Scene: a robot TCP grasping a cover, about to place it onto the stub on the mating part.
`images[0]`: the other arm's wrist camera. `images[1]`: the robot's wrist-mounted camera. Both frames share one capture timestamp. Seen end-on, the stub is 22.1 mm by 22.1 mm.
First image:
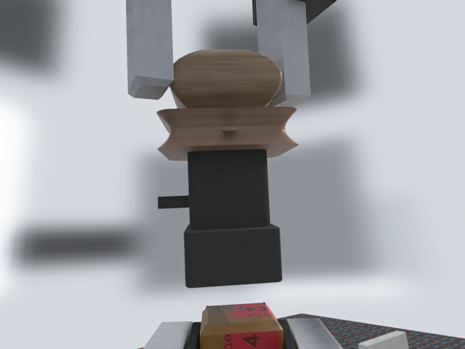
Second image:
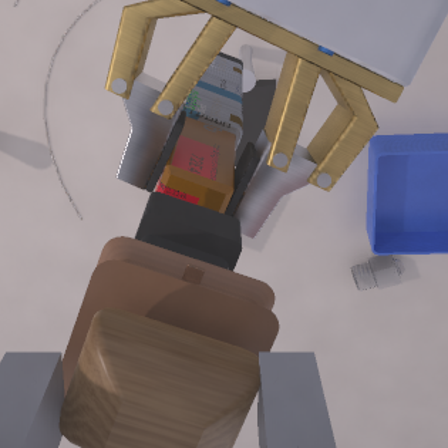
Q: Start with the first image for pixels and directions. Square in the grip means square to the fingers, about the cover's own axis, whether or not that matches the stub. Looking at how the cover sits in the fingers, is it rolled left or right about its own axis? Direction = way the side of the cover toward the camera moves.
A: Left
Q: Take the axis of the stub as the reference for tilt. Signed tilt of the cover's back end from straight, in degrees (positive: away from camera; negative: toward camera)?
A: -5°
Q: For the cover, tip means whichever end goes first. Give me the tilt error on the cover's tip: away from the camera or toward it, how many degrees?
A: Away from the camera, 5°
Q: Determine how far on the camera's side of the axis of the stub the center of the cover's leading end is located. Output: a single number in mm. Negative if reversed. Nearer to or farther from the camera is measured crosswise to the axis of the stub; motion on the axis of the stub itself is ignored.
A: -6
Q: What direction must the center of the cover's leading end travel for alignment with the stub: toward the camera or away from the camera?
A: Toward
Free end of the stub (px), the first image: [238, 312]
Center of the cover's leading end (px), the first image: [231, 272]
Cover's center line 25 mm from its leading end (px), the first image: [228, 195]
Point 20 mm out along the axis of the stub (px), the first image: [235, 243]
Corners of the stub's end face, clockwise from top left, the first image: [206, 305], [265, 301], [277, 320], [204, 325]
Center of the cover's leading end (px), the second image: [181, 245]
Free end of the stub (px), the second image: [188, 209]
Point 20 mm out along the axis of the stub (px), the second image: [181, 244]
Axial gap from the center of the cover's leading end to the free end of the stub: 10 mm
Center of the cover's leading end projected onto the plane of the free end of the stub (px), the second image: [185, 227]
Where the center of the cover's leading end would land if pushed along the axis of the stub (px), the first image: [232, 306]
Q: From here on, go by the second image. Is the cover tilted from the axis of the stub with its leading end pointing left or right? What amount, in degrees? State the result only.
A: Left, 1°
